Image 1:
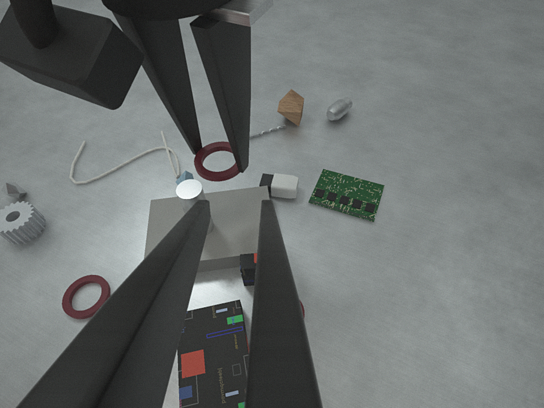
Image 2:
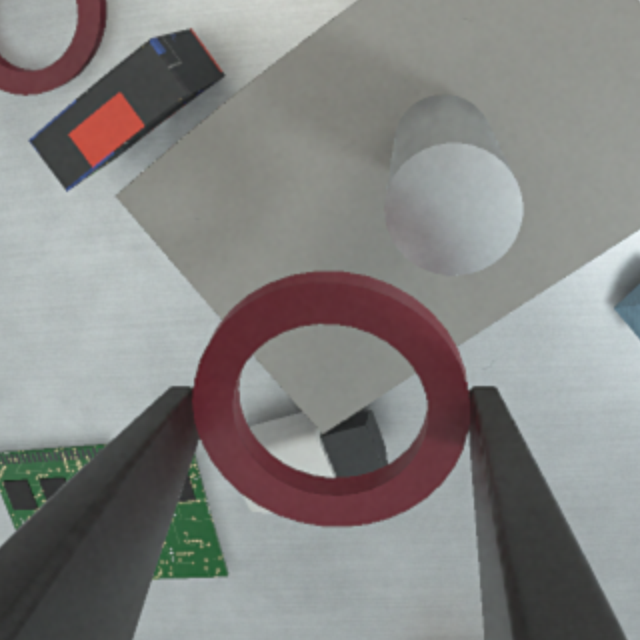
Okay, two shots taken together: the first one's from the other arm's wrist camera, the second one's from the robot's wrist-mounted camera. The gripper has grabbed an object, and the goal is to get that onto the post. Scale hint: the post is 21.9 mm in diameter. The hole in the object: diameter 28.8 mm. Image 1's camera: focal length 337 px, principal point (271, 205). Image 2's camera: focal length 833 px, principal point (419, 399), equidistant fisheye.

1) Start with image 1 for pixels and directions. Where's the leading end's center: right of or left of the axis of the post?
right
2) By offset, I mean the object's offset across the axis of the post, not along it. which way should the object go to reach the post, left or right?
left
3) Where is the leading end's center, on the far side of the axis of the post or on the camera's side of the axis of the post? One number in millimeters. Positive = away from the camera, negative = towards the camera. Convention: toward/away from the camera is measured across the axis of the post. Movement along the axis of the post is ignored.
3
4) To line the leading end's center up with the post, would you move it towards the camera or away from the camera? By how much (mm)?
towards, 3 mm
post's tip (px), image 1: (189, 188)
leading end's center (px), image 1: (220, 163)
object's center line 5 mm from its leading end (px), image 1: (219, 158)
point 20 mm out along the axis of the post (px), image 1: (183, 172)
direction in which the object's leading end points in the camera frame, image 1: [0.04, 0.61, 0.79]
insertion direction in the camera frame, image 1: [0.04, 0.61, 0.79]
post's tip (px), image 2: (453, 210)
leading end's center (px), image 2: (332, 398)
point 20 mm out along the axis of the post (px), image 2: (459, 250)
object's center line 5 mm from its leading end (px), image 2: (329, 414)
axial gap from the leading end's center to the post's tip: 17 mm
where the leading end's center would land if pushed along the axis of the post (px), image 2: (341, 351)
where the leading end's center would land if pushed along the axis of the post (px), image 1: (223, 176)
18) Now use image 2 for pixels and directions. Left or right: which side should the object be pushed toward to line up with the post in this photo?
right
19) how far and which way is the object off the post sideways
17 mm left
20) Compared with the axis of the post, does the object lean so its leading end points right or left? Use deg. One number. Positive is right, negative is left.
0
